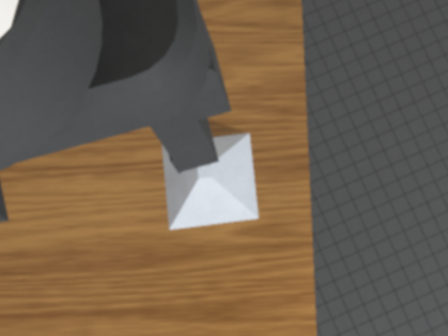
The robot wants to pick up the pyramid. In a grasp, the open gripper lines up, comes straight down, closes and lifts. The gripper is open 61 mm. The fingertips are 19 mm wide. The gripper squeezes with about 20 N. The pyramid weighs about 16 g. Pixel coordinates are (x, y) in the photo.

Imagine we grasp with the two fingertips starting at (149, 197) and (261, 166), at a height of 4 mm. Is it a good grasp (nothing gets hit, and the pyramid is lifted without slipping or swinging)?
No
